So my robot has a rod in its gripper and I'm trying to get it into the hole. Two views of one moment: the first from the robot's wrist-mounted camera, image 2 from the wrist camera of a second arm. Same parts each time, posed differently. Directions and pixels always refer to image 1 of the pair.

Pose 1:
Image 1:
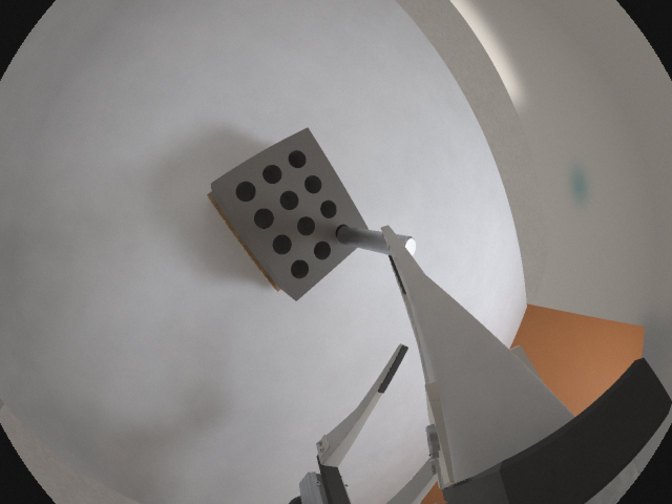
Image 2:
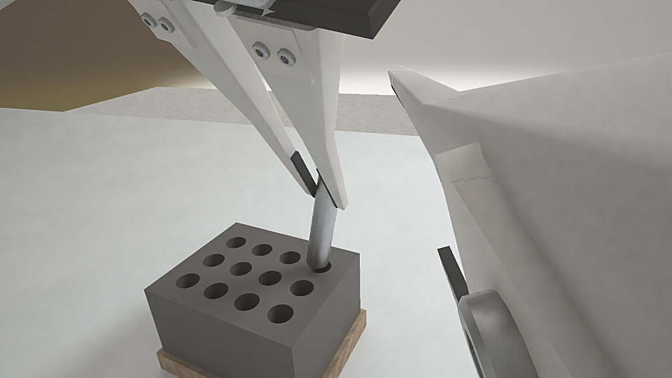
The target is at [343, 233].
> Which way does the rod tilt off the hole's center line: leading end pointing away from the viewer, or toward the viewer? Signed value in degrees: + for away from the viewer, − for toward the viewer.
-9.0
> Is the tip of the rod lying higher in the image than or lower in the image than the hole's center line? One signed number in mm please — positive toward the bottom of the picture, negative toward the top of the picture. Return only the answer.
1
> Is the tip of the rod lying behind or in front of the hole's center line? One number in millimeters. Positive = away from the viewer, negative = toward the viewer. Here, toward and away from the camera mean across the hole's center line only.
-2
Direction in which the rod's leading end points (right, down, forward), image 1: [-0.61, -0.17, 0.77]

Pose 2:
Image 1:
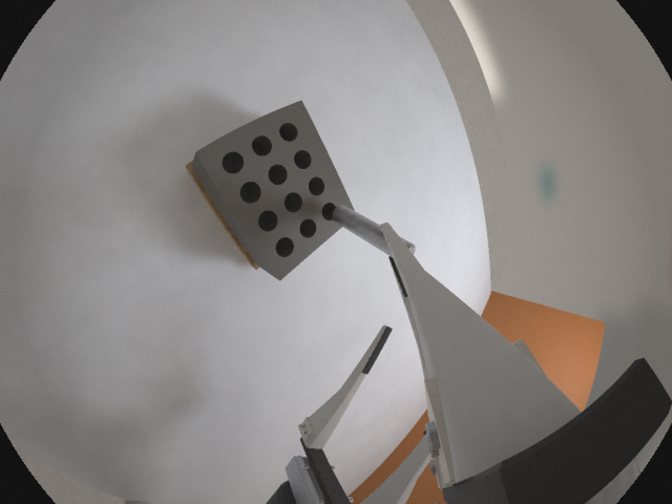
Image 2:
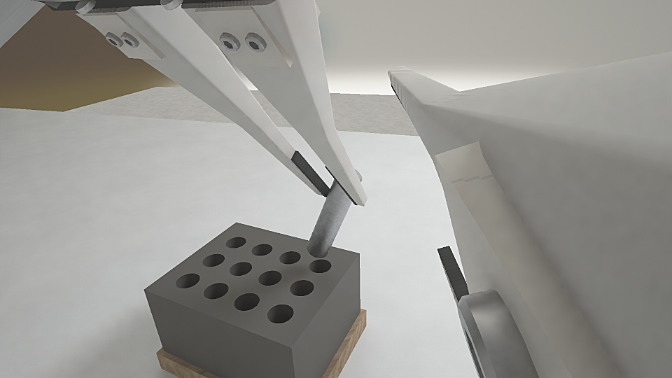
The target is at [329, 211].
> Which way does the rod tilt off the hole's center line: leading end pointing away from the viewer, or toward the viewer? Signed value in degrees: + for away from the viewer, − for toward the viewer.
-12.7
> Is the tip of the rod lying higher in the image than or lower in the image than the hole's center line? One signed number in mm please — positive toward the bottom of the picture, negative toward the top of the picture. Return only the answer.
0
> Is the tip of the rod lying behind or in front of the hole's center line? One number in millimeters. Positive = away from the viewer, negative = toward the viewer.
-2
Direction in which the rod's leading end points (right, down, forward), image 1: [-0.70, -0.49, 0.52]

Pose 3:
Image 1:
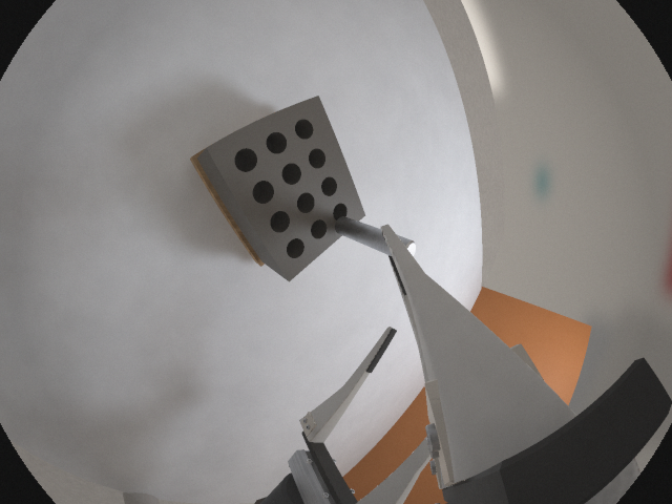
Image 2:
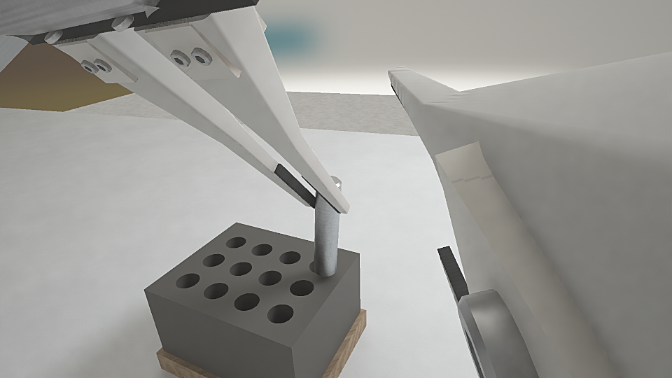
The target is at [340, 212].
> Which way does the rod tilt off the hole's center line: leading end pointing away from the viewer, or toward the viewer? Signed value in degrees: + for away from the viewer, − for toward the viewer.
-3.3
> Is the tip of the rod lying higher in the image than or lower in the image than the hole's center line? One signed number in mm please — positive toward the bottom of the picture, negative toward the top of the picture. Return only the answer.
8
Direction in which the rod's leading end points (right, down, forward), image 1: [-0.65, -0.33, 0.68]

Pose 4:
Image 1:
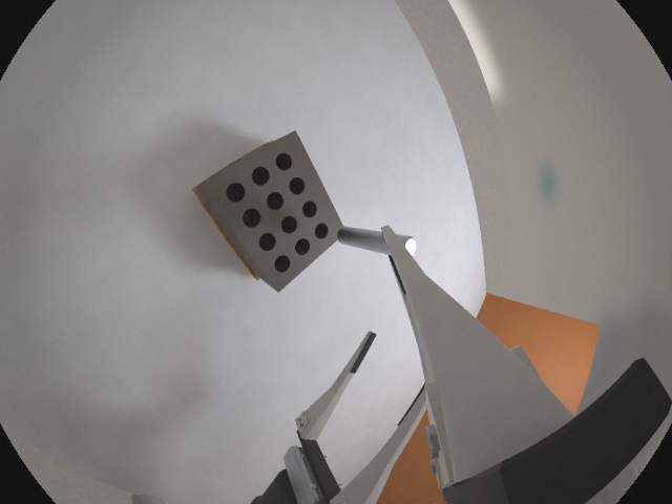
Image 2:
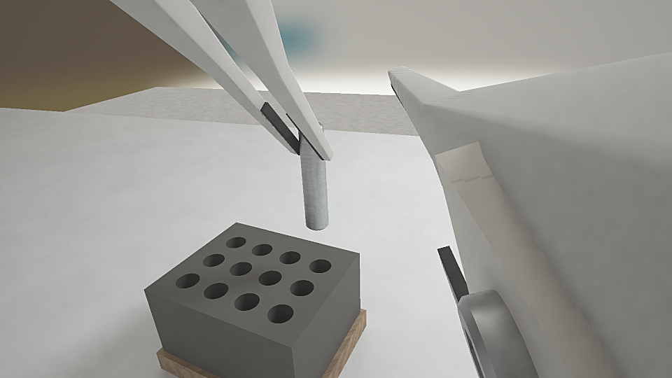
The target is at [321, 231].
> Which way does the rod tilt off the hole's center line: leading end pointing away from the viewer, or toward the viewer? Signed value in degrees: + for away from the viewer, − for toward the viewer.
0.0
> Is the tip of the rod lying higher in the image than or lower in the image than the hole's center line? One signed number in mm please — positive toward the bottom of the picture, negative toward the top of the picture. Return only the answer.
0
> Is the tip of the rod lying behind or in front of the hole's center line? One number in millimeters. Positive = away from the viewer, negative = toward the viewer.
0
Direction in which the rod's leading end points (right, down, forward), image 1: [-0.61, -0.17, 0.77]

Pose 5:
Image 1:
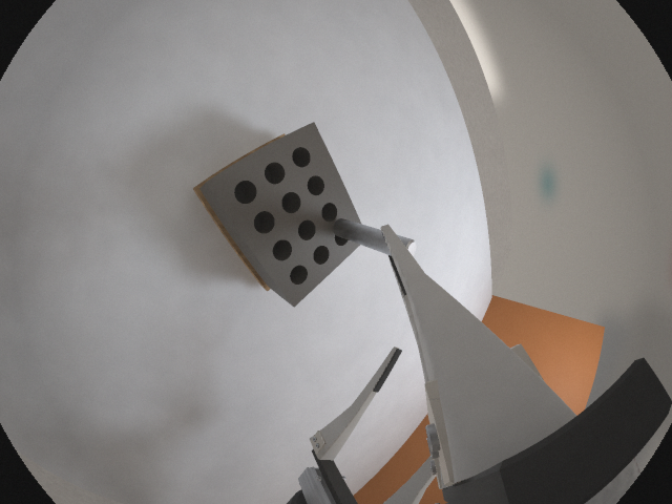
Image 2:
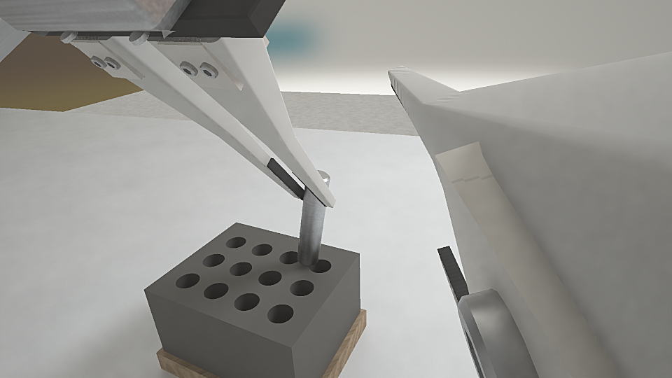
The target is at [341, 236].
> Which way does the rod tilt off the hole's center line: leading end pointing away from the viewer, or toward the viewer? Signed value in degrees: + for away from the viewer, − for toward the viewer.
-8.0
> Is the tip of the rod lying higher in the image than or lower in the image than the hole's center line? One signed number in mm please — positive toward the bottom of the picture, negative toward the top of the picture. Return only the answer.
-6
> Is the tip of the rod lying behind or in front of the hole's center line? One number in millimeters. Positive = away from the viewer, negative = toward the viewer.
-6
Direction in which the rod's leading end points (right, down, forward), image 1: [-0.69, -0.30, 0.67]

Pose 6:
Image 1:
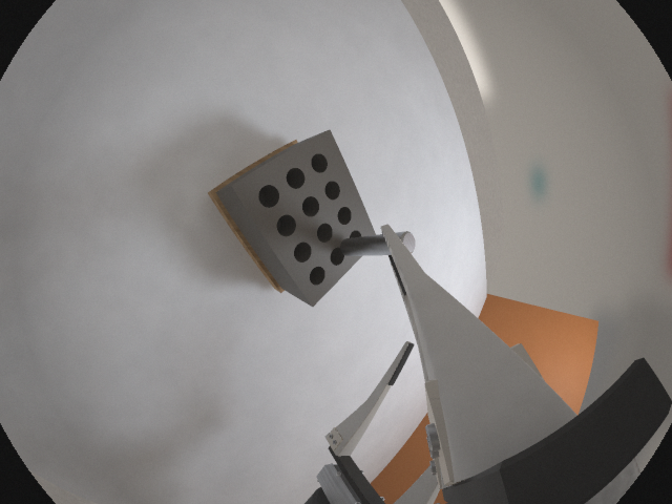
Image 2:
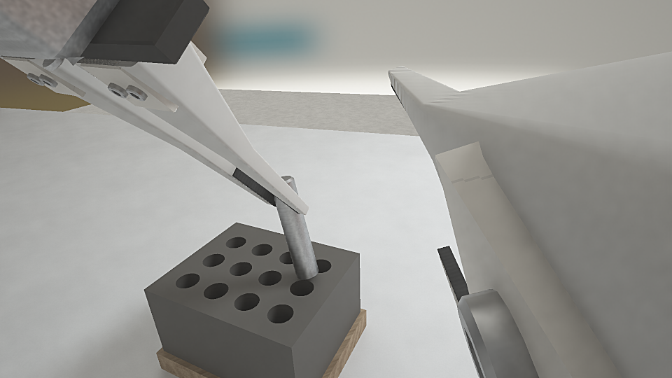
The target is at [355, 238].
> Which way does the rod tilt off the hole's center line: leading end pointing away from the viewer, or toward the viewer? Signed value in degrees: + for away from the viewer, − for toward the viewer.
7.8
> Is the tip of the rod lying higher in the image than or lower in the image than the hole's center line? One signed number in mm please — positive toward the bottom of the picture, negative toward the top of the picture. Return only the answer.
7
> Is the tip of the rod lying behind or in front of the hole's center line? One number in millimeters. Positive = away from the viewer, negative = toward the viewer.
-9
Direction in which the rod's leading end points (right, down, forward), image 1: [-0.55, 0.03, 0.83]
